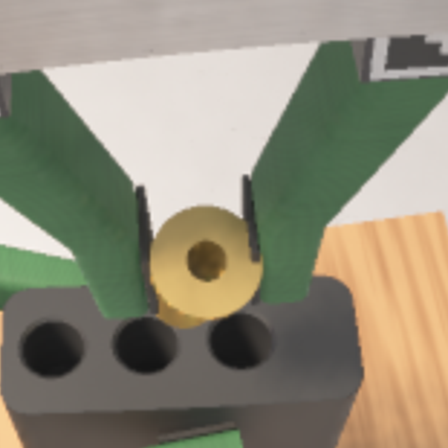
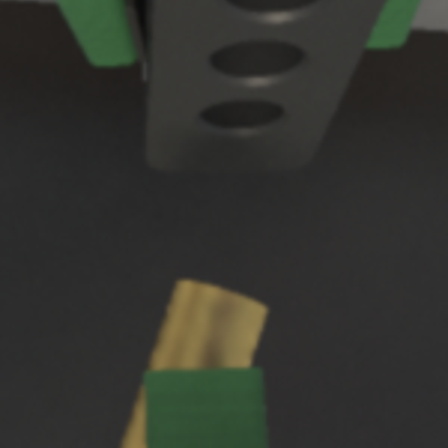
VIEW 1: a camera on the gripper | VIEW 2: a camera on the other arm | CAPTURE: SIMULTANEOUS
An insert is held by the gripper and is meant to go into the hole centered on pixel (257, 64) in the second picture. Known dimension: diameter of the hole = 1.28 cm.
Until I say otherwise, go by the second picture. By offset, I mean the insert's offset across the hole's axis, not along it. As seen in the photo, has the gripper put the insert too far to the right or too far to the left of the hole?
It has put it too far to the left.
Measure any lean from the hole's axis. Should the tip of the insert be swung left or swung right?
It should be swung left.
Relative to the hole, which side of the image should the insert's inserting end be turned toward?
Left
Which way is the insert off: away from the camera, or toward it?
away
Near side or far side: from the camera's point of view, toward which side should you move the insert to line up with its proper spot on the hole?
Near side
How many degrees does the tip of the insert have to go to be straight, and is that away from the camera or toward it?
3°, away from the camera
